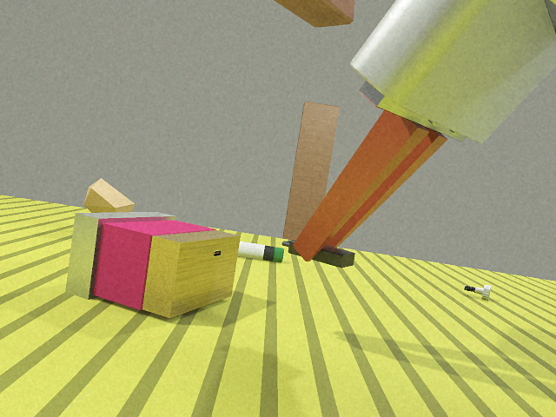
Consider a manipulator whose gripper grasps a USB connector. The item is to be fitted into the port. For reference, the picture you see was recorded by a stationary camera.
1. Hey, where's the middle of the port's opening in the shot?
(217, 253)
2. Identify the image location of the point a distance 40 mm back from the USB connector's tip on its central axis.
(346, 259)
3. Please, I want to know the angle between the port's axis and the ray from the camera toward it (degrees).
61 degrees
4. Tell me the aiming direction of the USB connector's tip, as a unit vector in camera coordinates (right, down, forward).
[-0.80, -0.18, 0.57]
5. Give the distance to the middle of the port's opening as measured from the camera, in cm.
29.9 cm
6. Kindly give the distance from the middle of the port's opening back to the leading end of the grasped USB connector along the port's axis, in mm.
44.0 mm
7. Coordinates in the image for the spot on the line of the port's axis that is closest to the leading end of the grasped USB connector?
(281, 269)
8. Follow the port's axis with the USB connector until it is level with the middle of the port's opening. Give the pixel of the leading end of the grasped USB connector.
(220, 228)
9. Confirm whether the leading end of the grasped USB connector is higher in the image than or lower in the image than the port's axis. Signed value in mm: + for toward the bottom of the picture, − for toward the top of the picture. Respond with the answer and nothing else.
-15.3
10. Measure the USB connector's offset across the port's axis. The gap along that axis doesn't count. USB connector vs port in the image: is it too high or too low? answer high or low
high
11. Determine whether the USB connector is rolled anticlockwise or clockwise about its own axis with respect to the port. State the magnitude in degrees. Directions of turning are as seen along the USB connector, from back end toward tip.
Hard to tell from this view: probably between 2 degrees clockwise and 31 degrees anticlockwise. I'd look again from closer, or from another side.
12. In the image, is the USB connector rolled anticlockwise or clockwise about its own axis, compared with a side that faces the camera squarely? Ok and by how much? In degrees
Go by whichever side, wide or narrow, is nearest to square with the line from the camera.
Unclear from this view: somewhere between 11 degrees clockwise and 22 degrees anticlockwise. A closer look or another angle would help.
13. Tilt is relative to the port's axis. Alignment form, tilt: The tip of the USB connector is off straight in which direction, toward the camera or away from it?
The tip is off straight by 12° away from the camera.
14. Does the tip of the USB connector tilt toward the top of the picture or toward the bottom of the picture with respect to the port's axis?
Up
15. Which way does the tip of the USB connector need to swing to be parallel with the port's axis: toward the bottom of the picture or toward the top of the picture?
Down
